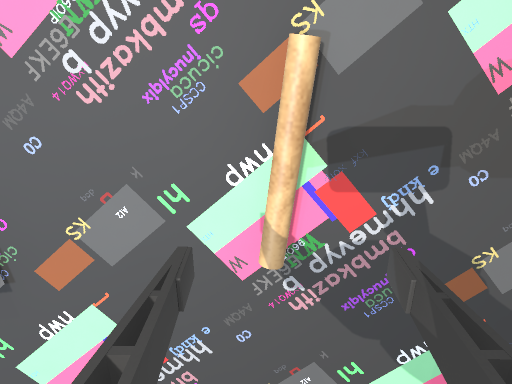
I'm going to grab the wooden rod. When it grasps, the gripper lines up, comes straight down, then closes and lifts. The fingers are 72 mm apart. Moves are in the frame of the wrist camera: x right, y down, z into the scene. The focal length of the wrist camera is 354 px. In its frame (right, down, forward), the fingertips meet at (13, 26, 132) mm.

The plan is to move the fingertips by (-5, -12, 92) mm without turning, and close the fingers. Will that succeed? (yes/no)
yes
